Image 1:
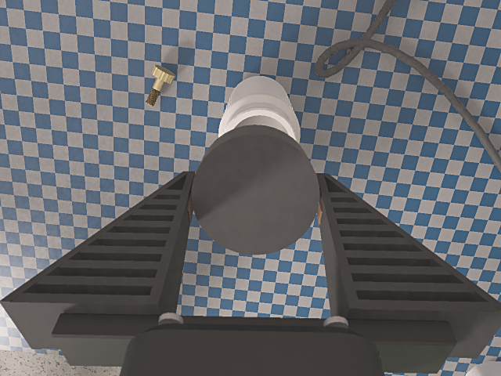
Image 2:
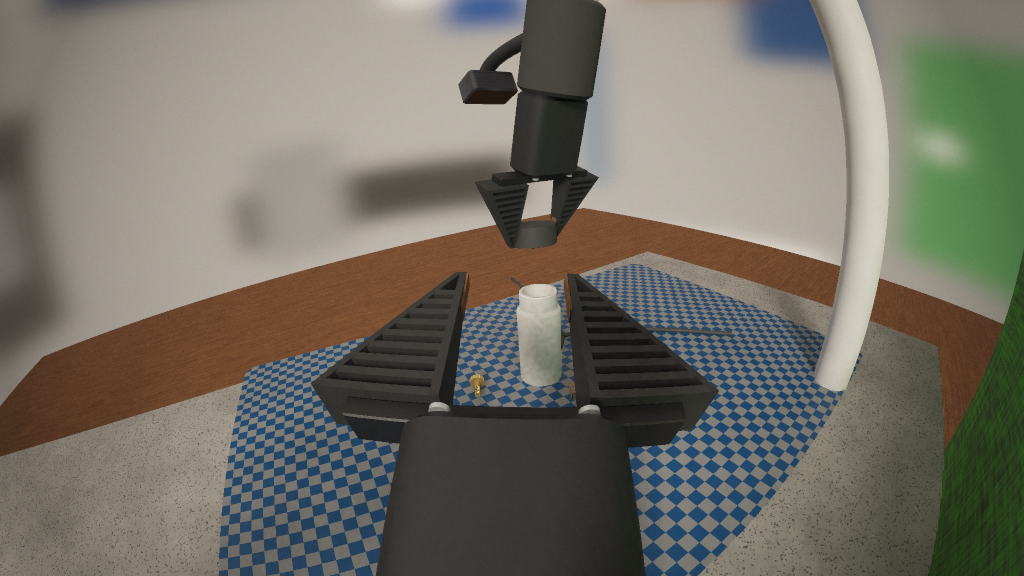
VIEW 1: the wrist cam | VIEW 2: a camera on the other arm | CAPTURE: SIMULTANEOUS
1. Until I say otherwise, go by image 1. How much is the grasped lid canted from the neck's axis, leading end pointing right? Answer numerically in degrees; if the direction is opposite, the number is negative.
-1

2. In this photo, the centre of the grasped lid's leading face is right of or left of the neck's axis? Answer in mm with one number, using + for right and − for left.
-1.7

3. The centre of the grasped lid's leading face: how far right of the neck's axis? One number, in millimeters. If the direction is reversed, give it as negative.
-1.7
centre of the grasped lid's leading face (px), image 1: (255, 181)
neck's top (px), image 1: (259, 146)
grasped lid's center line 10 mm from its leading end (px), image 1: (255, 190)
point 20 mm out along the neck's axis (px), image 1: (259, 159)
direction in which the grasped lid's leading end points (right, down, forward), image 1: [0.01, -0.32, 0.95]
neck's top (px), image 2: (537, 290)
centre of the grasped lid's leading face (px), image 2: (533, 243)
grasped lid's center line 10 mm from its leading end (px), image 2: (533, 232)
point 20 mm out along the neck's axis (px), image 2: (536, 269)
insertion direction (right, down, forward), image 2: [0.07, 0.93, 0.37]
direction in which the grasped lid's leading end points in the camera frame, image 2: [0.09, 0.94, 0.31]
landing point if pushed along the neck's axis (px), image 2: (536, 290)
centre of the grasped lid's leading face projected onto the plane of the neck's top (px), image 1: (255, 145)
